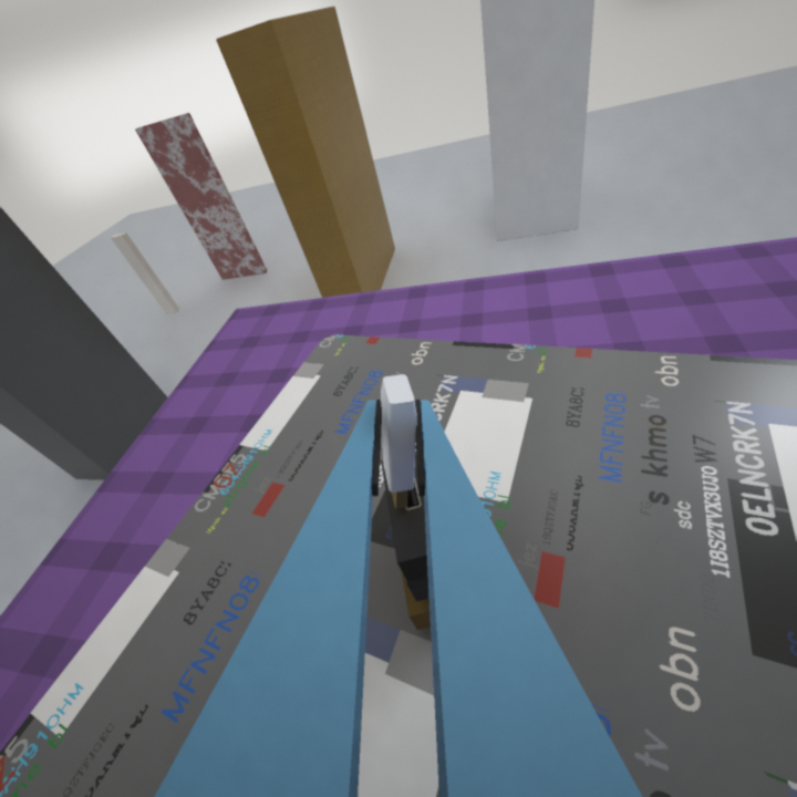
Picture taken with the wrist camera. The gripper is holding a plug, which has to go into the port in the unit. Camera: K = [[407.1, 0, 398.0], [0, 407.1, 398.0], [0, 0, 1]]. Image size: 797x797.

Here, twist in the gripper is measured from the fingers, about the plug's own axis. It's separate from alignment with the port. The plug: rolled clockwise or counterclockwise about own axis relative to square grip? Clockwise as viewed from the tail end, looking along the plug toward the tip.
counterclockwise
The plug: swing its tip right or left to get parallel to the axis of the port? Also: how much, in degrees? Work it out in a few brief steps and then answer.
Tip at (398, 494)
50 mm back along its center line: (398, 394)
If it were straight, that would be at (358, 402)
The difference has a component of 39.6 px right
At about 3.43 px/mm, that's 39.6 / 3.43 = 11.5 mm
Its tail end leans asin(11.5 / 50) = 13° that way, so its tip points left
Answer: 13° right
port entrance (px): (410, 493)
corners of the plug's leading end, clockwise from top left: (389, 482), (400, 481), (407, 507), (395, 509)
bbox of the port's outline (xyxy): [401, 478, 420, 508]
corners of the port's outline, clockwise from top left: (401, 481), (413, 478), (420, 505), (407, 508)
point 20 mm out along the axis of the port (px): (398, 461)
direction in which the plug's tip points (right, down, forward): [0.00, 0.74, 0.67]
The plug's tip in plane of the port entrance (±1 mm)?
yes
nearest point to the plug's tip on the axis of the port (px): (410, 492)
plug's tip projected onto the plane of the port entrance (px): (398, 495)
